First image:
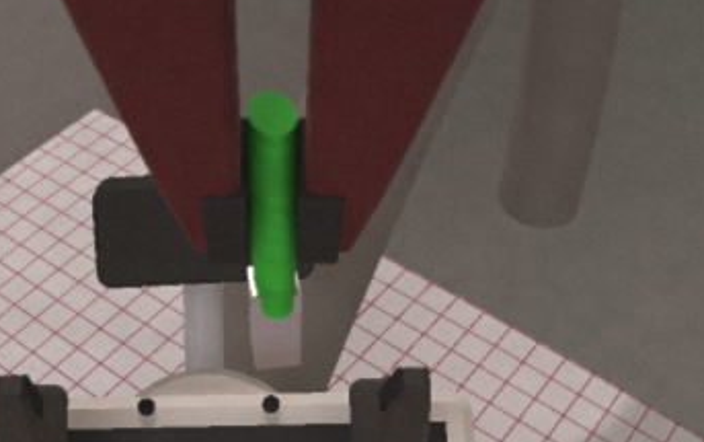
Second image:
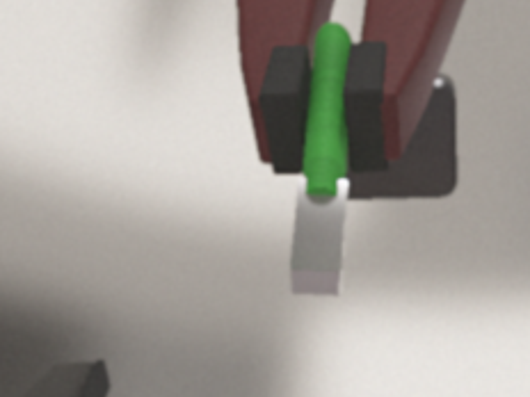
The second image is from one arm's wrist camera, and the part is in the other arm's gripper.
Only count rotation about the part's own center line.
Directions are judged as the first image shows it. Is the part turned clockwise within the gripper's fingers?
No

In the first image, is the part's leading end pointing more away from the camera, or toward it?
Away

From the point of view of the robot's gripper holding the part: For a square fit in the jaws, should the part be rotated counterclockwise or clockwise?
Clockwise

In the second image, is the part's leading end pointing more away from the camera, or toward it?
Toward
